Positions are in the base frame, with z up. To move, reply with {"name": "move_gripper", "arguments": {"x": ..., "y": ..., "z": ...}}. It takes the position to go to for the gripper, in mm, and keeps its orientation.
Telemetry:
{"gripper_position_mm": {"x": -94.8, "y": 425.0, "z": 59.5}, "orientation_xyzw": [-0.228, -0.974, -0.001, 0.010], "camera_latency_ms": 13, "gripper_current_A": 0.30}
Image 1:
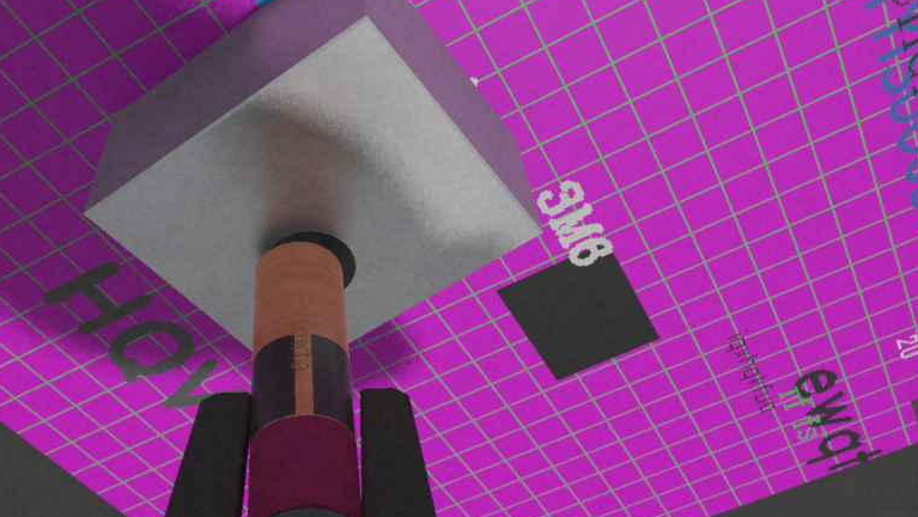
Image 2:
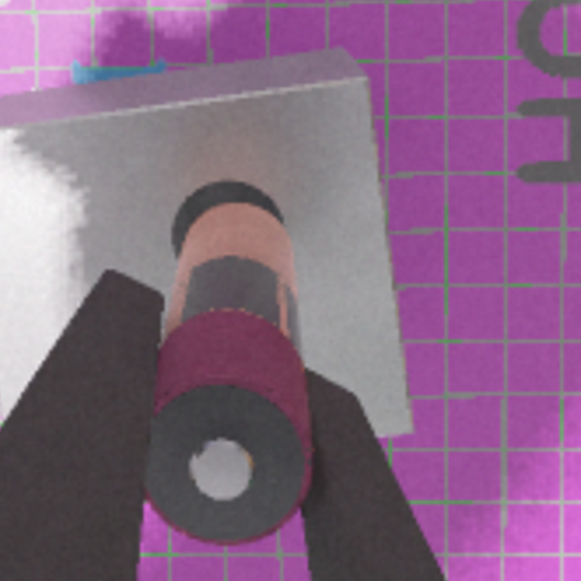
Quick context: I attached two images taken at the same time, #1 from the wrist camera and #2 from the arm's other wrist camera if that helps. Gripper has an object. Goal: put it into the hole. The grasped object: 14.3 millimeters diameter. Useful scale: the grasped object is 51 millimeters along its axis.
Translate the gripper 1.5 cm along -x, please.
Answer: {"name": "move_gripper", "arguments": {"x": -109.8, "y": 425.0, "z": 59.5}}
